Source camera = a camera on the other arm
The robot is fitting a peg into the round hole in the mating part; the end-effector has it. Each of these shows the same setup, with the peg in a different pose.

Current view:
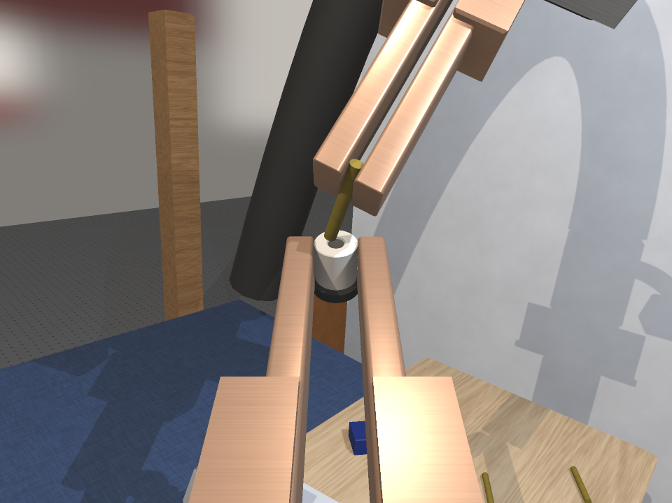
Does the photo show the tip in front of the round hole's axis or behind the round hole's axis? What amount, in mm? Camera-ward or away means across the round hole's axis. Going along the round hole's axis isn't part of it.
Behind, 0.4 mm
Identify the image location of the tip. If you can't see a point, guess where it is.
[330, 236]
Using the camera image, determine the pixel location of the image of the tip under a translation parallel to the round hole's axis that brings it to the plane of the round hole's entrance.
[330, 242]
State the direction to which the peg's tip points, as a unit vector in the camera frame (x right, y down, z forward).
[-0.25, 0.65, 0.72]
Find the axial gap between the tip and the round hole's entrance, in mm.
2.8 mm

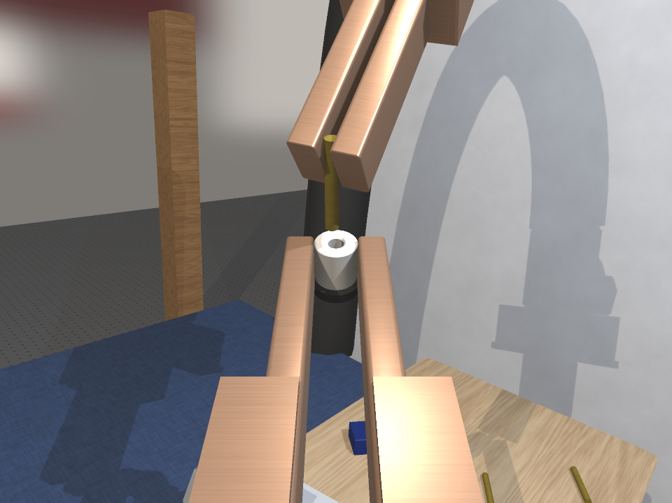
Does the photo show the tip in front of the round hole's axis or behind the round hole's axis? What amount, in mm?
In front, 3.1 mm
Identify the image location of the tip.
[332, 227]
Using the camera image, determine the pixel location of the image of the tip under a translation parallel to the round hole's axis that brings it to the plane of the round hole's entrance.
[332, 247]
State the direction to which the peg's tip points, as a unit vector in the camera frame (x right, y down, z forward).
[0.00, 0.78, 0.63]
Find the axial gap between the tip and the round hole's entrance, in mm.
9.9 mm

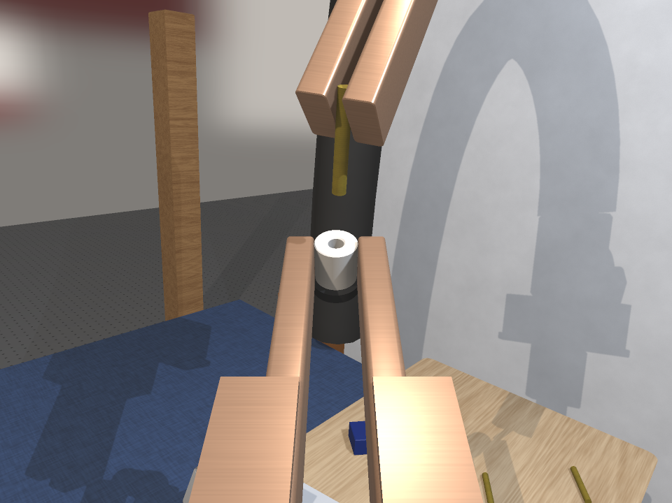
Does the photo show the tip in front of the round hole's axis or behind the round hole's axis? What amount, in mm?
In front, 5.6 mm
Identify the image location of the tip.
[338, 192]
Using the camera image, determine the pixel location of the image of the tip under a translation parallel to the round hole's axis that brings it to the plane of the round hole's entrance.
[338, 251]
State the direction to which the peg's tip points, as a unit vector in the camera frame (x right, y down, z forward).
[-0.05, 0.84, 0.53]
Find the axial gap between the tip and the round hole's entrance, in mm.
26.9 mm

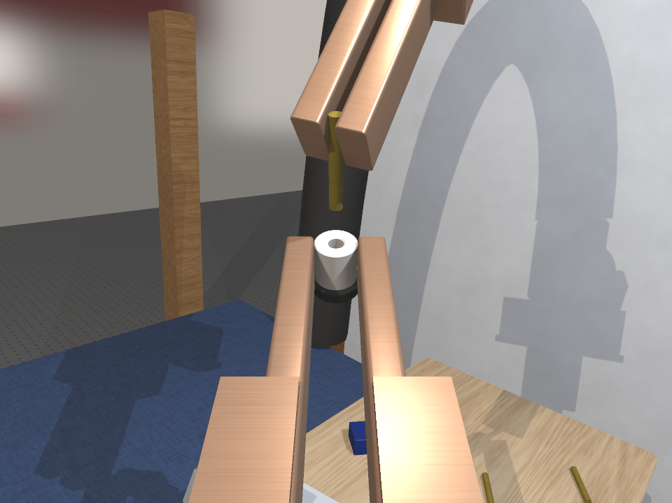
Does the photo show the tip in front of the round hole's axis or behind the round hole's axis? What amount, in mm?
In front, 0.1 mm
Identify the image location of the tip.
[335, 207]
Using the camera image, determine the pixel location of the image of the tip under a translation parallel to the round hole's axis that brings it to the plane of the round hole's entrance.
[335, 242]
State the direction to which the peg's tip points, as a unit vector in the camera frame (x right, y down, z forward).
[0.00, 0.77, 0.64]
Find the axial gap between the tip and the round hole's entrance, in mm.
17.0 mm

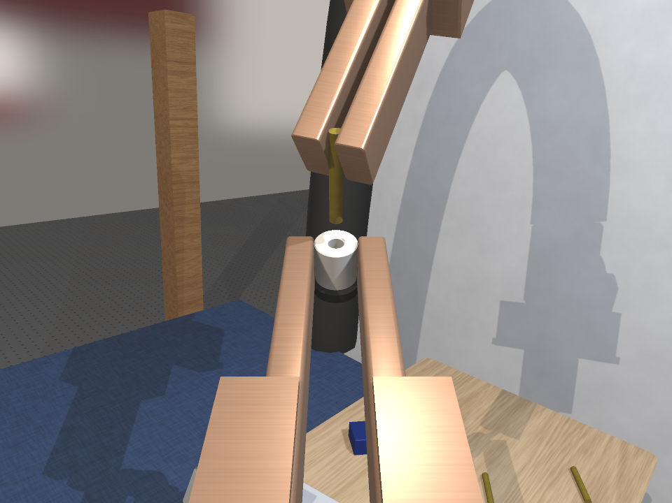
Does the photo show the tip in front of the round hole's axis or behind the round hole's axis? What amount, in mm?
0.0 mm
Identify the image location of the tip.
[336, 220]
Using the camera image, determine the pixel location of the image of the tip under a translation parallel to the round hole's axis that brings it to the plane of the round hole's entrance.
[336, 242]
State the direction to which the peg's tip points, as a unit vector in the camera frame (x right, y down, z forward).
[0.00, 0.78, 0.63]
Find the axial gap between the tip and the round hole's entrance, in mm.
10.9 mm

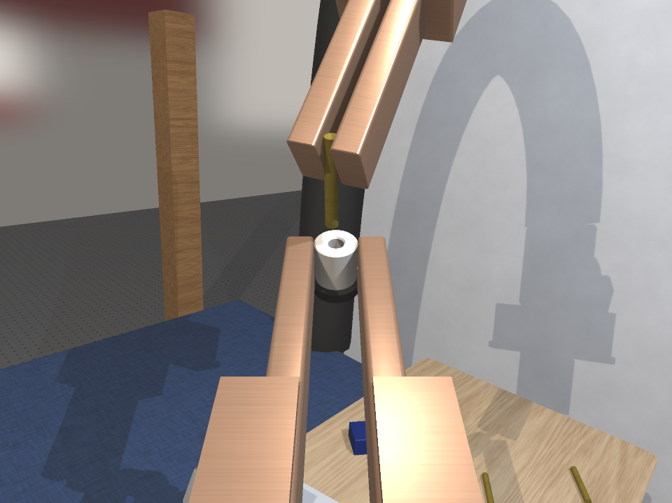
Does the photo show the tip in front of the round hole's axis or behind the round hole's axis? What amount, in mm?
In front, 0.5 mm
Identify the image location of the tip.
[331, 224]
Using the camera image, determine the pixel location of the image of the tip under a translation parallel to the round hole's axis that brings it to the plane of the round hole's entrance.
[331, 243]
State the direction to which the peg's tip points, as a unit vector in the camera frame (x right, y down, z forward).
[0.00, 0.78, 0.63]
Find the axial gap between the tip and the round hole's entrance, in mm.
9.2 mm

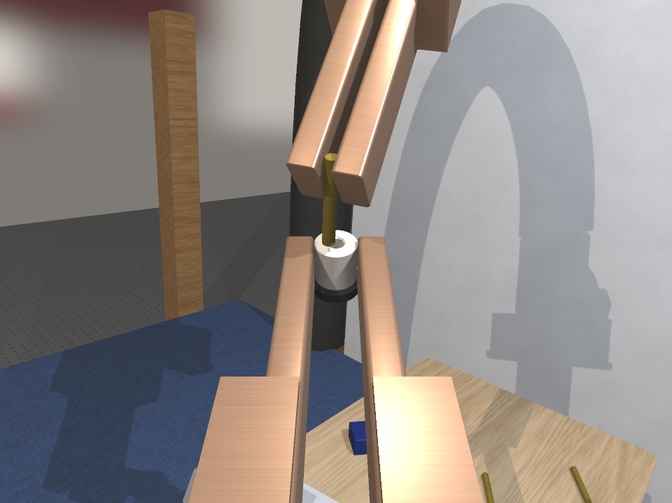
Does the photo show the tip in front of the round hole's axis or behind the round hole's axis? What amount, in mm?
In front, 5.9 mm
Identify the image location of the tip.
[328, 242]
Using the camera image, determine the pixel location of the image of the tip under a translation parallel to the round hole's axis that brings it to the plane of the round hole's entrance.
[328, 252]
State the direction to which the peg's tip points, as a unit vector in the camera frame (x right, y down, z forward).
[-0.04, 0.76, 0.65]
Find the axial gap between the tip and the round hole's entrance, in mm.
4.8 mm

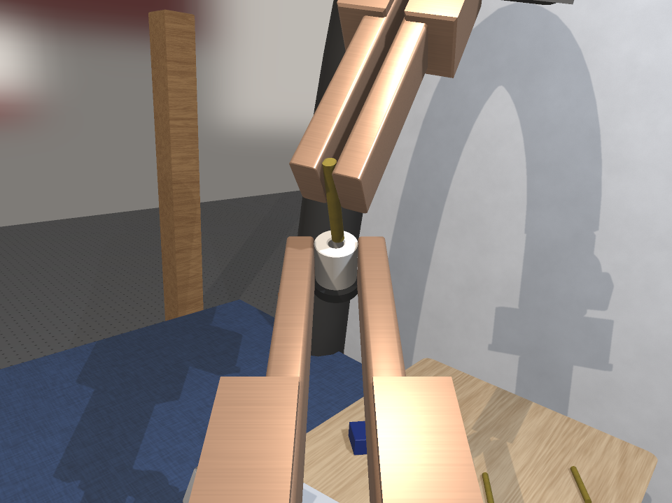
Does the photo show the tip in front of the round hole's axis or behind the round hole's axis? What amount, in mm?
Behind, 2.1 mm
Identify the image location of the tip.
[338, 238]
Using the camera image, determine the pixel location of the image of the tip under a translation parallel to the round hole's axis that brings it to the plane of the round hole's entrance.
[338, 239]
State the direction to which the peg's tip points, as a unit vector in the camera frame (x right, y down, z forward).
[0.08, 0.70, 0.71]
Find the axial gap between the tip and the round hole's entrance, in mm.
0.5 mm
